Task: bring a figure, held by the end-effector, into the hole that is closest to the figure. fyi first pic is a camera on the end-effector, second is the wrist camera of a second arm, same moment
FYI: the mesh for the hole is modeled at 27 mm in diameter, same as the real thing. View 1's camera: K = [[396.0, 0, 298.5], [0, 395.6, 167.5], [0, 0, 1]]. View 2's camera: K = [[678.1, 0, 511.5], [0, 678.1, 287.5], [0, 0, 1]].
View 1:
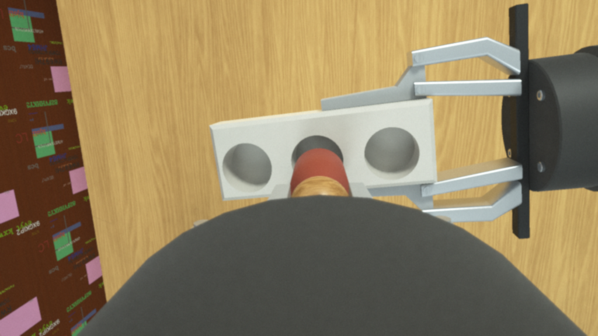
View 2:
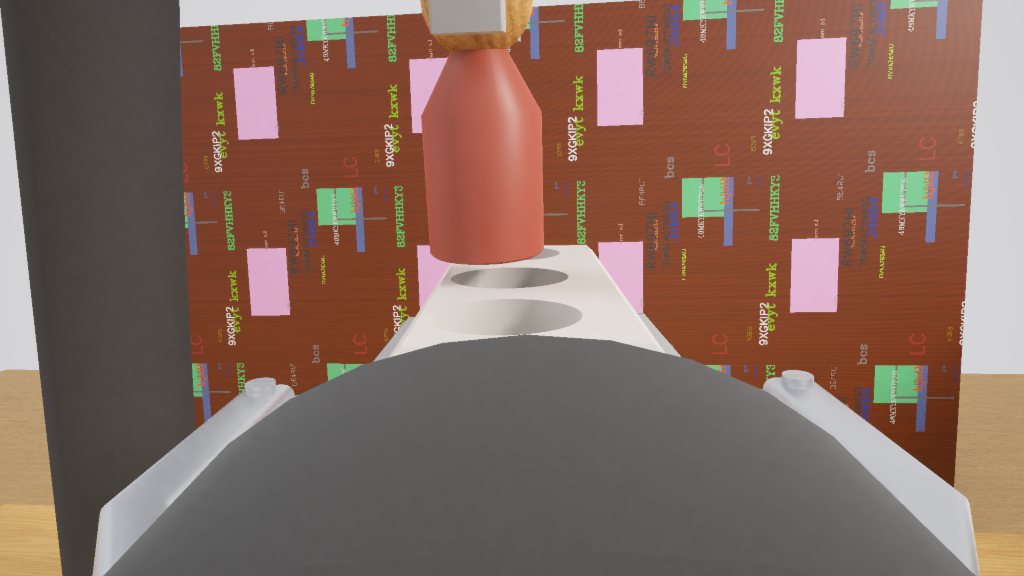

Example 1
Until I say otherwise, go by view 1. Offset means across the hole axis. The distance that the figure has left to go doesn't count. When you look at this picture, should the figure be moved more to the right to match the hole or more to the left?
left
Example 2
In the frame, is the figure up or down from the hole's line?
It's down from the line in the frame.
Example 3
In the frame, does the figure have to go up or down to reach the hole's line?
It has to go up in the frame.
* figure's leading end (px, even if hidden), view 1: (319,173)
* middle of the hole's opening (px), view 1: (317,161)
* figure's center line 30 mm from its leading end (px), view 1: (319,190)
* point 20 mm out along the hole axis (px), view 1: (313,170)
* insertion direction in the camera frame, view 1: [0.14, -0.23, 0.96]
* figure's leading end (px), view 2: (487,251)
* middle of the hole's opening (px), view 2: (509,277)
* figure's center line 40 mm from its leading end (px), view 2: (479,65)
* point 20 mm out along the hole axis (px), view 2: (507,189)
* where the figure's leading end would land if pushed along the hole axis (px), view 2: (488,278)
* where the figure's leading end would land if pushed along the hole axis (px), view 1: (320,170)
